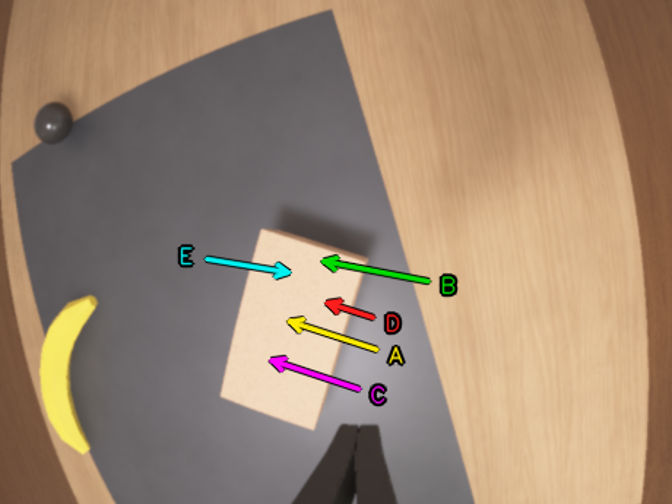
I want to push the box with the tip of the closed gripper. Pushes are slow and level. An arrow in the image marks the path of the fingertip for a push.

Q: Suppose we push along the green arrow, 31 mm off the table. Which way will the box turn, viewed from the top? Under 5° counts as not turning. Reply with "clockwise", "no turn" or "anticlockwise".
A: anticlockwise

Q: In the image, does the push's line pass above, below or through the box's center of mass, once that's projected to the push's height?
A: Above it

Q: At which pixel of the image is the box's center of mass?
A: (293, 327)

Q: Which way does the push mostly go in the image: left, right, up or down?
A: left

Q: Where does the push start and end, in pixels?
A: From (428, 281) to (324, 261)
